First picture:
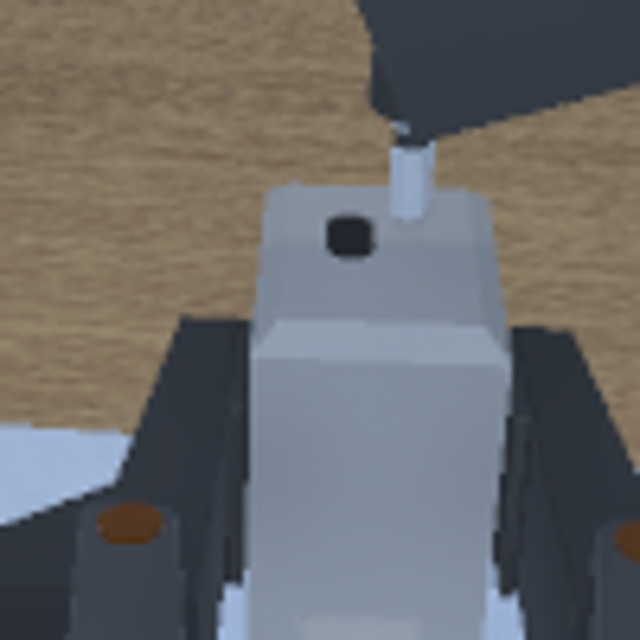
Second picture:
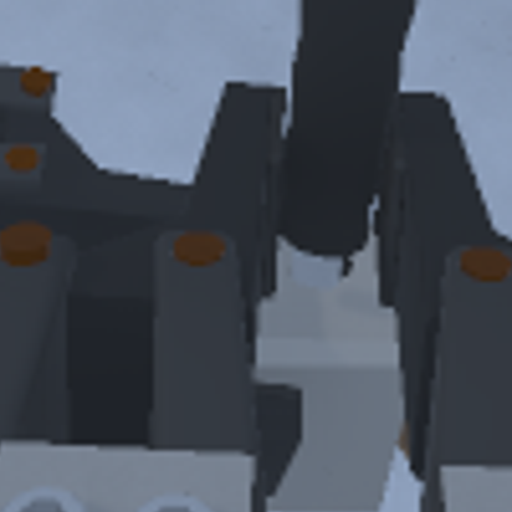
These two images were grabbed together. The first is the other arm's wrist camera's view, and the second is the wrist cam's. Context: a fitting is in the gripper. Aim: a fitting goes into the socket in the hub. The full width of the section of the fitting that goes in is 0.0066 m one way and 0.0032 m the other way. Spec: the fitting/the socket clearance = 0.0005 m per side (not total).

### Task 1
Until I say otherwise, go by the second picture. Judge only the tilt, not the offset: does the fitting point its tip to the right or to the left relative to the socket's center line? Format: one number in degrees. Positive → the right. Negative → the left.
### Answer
-1
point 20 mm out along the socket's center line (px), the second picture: (336, 173)
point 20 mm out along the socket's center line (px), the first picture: (359, 40)
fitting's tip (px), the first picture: (410, 202)
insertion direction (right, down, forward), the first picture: [-0.03, 0.87, 0.50]
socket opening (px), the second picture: (323, 263)
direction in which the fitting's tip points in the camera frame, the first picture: [-0.03, 0.87, 0.49]
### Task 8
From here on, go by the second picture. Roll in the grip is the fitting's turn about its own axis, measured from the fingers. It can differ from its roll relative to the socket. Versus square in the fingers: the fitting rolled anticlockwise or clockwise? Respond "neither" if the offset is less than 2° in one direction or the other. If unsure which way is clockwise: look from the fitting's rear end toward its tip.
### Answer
clockwise
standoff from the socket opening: 4.8 mm
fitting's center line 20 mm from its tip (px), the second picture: (329, 183)
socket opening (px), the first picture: (350, 236)
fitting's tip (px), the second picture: (314, 276)
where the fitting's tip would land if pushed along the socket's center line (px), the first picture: (407, 248)
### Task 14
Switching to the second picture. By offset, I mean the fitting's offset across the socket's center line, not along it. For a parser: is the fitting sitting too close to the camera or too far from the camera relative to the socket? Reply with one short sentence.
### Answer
It is too close to the camera.
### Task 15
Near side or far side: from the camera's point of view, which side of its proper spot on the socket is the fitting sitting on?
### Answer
Near side
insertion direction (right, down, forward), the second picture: [-0.07, 0.71, 0.70]
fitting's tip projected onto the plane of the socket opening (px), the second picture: (311, 297)
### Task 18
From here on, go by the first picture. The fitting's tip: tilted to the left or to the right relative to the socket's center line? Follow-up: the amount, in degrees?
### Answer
0°
